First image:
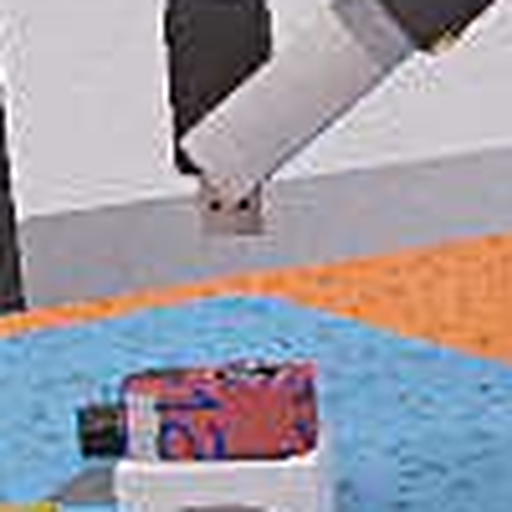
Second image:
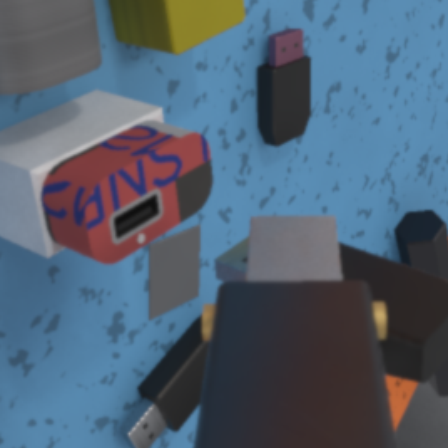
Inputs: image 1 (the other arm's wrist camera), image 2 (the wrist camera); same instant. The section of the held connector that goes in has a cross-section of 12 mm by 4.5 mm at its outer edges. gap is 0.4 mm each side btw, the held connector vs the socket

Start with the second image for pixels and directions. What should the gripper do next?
It's lined up and straight, so push it straight in.

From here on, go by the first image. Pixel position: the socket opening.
[246, 373]

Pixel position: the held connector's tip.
[234, 233]

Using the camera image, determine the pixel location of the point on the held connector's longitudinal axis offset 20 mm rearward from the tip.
[226, 127]

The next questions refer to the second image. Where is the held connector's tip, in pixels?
[234, 254]

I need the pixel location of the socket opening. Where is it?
[136, 216]

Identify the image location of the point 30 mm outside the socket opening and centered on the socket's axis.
[246, 258]

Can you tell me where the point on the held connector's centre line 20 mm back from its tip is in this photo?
[319, 287]

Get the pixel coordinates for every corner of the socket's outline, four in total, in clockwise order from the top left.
[112, 218], [156, 192], [159, 214], [116, 240]

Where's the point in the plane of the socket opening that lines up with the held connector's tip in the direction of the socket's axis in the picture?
[137, 217]

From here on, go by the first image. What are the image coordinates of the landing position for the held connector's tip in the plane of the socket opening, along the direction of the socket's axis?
[246, 373]
